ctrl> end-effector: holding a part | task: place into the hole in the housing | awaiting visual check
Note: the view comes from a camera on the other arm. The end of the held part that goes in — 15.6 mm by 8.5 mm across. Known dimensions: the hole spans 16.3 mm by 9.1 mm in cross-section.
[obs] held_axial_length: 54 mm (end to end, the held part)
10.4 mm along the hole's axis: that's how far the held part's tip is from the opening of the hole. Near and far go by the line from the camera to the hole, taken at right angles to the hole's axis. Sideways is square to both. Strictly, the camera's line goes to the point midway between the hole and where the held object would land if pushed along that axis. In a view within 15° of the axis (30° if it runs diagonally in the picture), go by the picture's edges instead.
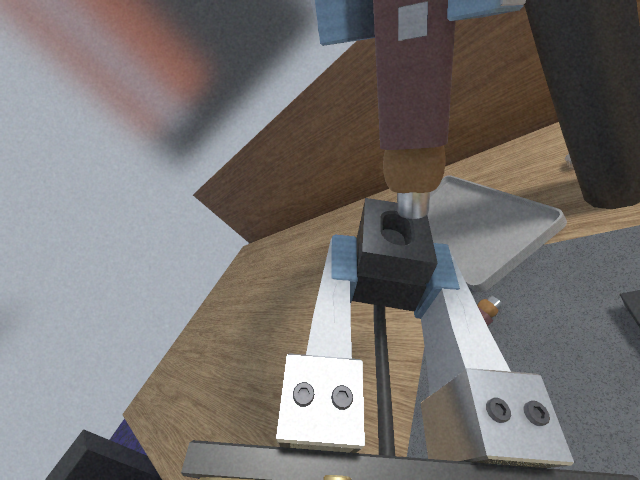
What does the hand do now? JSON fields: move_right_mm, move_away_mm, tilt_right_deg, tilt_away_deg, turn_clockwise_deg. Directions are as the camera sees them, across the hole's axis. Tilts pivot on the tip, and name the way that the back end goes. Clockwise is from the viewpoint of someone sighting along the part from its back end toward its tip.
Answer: {"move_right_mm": -2.7, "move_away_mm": 2.7, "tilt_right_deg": 16, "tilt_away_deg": -4, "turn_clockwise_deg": -9}
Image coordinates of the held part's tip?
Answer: [413, 206]
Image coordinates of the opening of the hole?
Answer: [397, 226]
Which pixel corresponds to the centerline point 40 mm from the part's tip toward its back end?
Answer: [415, 43]
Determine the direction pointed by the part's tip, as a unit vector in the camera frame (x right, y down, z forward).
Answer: [0.15, 0.85, 0.51]
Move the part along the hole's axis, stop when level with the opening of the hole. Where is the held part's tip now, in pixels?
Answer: [404, 234]
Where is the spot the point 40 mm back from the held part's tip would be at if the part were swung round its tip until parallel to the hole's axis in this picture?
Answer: [469, 43]
